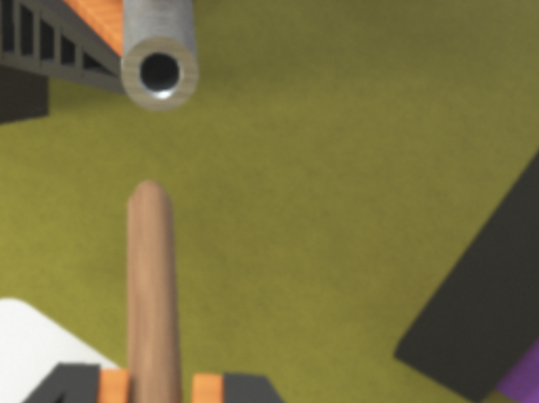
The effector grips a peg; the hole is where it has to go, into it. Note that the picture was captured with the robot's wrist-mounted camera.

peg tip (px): (149, 191)
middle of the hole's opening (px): (159, 74)
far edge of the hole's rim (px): (160, 94)
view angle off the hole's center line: 26.7°
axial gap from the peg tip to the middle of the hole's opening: 24.7 mm
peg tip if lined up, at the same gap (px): (164, 203)
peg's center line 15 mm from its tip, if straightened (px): (151, 296)
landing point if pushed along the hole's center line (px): (147, 63)
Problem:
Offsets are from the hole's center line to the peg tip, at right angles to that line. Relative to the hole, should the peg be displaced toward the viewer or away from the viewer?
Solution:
Away from the viewer
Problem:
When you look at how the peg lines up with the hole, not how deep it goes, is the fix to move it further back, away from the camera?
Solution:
Yes
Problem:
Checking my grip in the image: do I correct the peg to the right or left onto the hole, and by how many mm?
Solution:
Right, 1.4 mm
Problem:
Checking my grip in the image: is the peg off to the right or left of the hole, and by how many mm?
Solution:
Left, 1.4 mm
